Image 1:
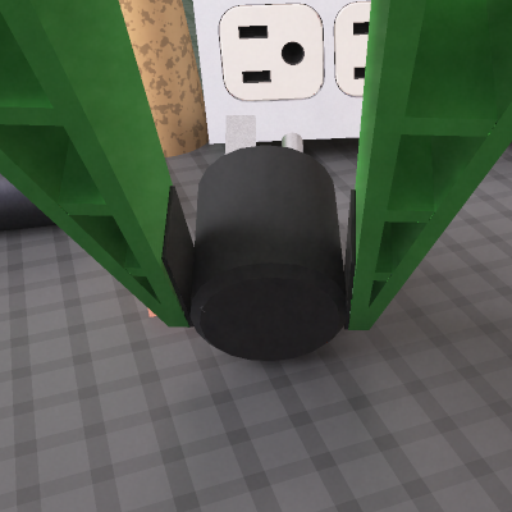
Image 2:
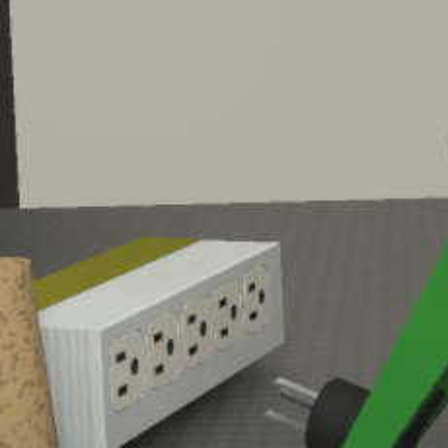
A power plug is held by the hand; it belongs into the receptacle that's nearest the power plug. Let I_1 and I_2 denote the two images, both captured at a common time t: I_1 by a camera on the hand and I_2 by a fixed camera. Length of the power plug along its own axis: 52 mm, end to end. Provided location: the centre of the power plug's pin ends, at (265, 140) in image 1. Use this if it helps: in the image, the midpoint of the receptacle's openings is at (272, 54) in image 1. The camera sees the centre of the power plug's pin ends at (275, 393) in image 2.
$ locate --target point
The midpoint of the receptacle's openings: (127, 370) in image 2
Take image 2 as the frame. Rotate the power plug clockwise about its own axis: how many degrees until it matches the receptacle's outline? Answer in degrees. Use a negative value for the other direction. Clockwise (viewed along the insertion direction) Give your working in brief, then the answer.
Across its tip, its midline runs from (270, 411) to (281, 375)
Matched to the receptacle, that would run from (270, 411) to (280, 375)
So it's rolled about 2° clockwise
=> -2
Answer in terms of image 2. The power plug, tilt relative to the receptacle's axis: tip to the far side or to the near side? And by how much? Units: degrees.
5° to the near side
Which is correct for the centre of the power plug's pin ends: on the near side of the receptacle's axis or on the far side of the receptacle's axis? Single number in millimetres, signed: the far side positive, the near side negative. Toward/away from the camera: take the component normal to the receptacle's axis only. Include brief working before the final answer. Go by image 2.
Image 2: tip at (275, 393), receptacle at (127, 370)
Image 1: tip at (265, 140), receptacle at (272, 54)
Let g be the gap along the axis, d the offset away from image 2's camera, and s the offset downward in image 2
s ≈ 4.6 mm
In image 2 it looks 54.1 mm out along the axis: 0.9 g + 0.43 d = 54.1
In image 1 it looks -1.7 mm across the axis (right is positive): 0.98 d - 0.21 s = -1.7
Solving: g = 60.5 mm, d = -0.7 mm
=> -0.7
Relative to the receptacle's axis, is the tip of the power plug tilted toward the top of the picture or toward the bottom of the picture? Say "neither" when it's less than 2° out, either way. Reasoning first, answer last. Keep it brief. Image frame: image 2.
Tip at (275, 393)
30 mm back along its center line: (351, 426)
If it were straight, that would be at (354, 399)
The difference has a component of 26.8 px toward the bottom of the picture
At about 2.89 px/mm, that's 26.8 / 2.89 = 9.3 mm
Its tail end leans asin(9.3 / 30) = 18° that way, so its tip points toward the top of the picture
=> Up
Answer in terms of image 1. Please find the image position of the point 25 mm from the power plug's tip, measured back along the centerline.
(267, 218)
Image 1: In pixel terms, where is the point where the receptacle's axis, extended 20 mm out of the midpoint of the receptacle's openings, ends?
(272, 72)
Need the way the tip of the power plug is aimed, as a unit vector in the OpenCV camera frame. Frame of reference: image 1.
[-0.08, -0.77, 0.64]
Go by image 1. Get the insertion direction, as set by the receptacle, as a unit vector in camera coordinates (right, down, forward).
[-0.09, -0.52, 0.85]
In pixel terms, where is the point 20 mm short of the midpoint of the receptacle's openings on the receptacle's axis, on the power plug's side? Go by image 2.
(176, 373)
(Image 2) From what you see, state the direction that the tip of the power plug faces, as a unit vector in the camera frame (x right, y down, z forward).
[-0.87, -0.29, 0.41]
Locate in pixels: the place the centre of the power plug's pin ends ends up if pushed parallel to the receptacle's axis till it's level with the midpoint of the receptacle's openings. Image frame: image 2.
(126, 382)
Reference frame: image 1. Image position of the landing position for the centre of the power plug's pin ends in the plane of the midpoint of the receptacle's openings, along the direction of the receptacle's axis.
(266, 69)
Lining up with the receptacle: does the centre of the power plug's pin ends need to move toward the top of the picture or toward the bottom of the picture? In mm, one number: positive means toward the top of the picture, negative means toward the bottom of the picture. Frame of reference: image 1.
4.2
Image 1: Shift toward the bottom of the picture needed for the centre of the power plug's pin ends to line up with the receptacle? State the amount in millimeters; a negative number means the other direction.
-4.2
